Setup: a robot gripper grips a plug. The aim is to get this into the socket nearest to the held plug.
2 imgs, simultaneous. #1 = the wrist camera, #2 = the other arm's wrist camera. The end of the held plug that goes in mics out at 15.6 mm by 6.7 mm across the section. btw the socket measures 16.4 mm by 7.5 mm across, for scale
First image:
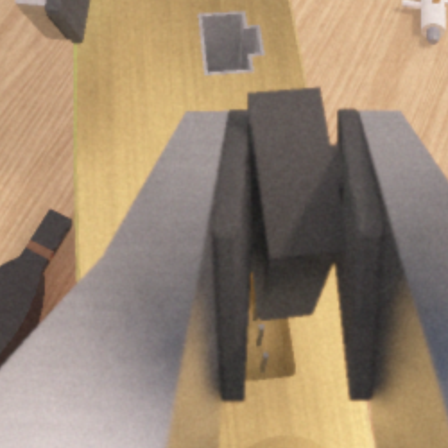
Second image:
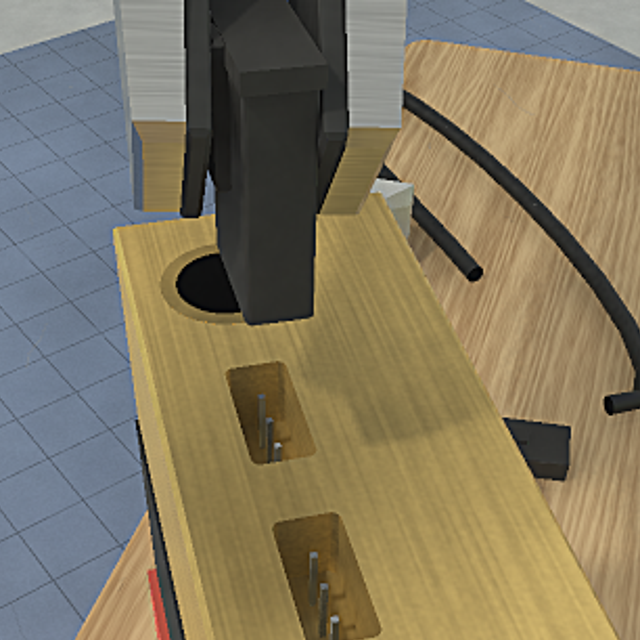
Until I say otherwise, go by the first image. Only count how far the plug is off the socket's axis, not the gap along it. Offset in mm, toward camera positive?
-2 mm
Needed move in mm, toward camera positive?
2 mm
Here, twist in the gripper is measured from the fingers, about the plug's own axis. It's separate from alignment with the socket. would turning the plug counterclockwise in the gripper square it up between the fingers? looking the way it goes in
no
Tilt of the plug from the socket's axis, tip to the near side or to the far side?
far side
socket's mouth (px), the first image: (262, 323)
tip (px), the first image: (278, 257)
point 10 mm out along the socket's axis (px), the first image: (267, 298)
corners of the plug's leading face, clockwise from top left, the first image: (242, 200), (296, 195), (315, 315), (258, 322)
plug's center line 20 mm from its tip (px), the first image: (292, 188)
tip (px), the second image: (263, 280)
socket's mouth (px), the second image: (269, 410)
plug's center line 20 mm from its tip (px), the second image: (261, 82)
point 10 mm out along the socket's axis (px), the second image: (268, 342)
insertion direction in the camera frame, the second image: [0.00, 0.67, 0.75]
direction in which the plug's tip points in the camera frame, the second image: [-0.01, 0.71, 0.70]
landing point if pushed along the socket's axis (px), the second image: (265, 422)
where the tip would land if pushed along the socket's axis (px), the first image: (266, 311)
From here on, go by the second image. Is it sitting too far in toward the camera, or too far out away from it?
Too far in toward the camera
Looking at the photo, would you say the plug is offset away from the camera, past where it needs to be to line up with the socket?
No
